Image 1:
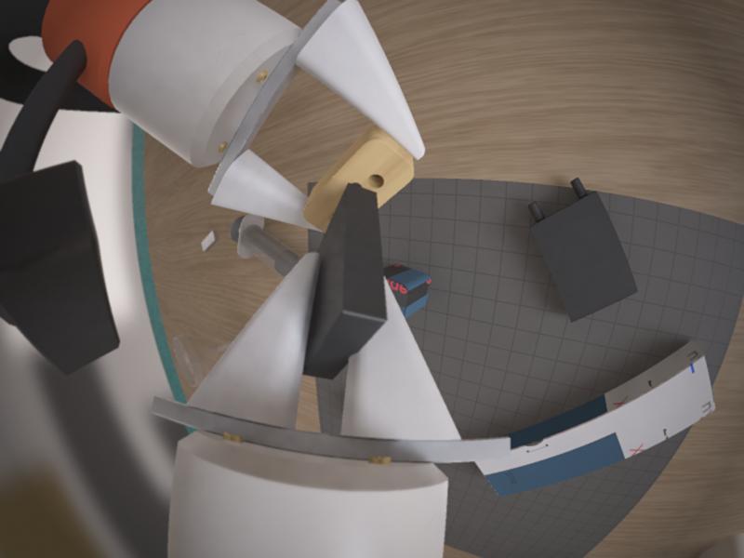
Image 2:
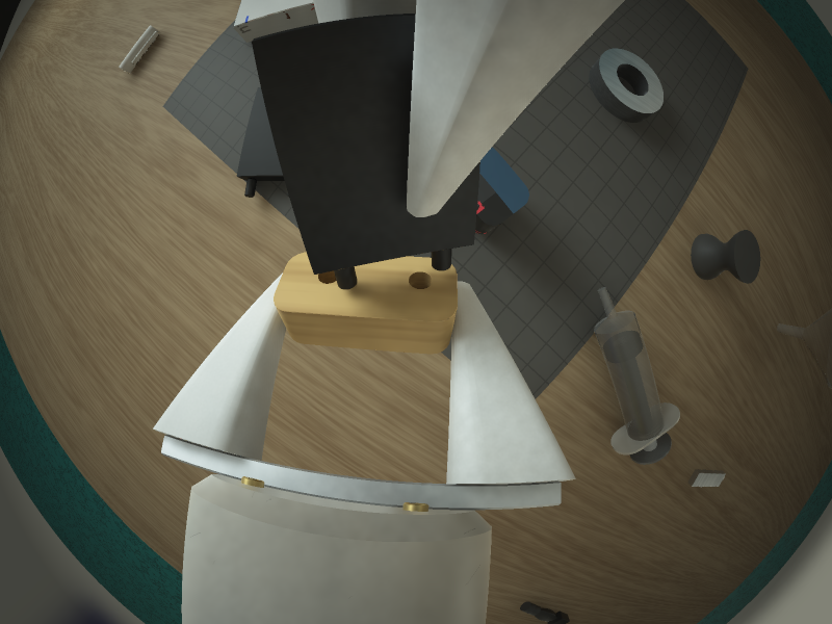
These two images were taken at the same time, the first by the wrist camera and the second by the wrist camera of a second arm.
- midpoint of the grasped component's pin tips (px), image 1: x=343, y=212
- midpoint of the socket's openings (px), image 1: x=354, y=201
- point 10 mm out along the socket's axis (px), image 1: x=351, y=216
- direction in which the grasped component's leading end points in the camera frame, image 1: [-0.04, -0.76, 0.65]
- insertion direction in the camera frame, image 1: [0.07, -0.76, 0.64]
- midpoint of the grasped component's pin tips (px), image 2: x=395, y=274
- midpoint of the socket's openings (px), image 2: x=373, y=277
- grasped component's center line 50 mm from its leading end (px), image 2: x=373, y=73
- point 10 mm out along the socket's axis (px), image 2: x=371, y=250
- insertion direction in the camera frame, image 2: [-0.03, 0.60, 0.80]
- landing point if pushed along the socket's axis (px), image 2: x=395, y=280
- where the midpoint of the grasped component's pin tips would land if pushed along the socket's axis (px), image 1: x=344, y=208
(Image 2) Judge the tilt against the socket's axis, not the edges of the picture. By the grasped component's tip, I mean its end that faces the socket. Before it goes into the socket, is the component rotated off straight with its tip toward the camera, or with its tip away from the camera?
It's rotated with its tip toward the camera.
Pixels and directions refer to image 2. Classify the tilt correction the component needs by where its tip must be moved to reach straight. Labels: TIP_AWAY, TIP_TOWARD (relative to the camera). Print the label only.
TIP_AWAY
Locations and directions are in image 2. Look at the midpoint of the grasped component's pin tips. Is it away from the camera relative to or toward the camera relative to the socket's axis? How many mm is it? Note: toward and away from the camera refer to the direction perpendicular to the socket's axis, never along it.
toward, 1.7 mm
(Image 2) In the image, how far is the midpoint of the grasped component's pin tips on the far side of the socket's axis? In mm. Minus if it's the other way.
-1.7
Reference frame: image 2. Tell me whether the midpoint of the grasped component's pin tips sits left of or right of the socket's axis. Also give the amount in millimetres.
right, 5.7 mm
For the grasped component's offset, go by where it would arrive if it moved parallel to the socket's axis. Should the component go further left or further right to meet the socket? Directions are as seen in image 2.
left
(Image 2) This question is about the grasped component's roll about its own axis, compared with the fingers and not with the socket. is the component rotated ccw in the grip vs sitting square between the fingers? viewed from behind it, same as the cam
no
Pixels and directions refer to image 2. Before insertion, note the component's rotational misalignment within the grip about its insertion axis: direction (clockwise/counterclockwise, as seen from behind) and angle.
Clockwise, 24.0°
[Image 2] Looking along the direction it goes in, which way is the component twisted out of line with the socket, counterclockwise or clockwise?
It's twisted 16.7° counterclockwise out of line.
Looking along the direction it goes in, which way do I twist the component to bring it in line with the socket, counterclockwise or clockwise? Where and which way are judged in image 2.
Twist it 16.7° clockwise.
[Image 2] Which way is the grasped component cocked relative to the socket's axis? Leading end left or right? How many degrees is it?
right, 3.7°
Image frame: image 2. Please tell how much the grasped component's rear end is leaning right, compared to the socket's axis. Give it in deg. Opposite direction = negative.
-3.7
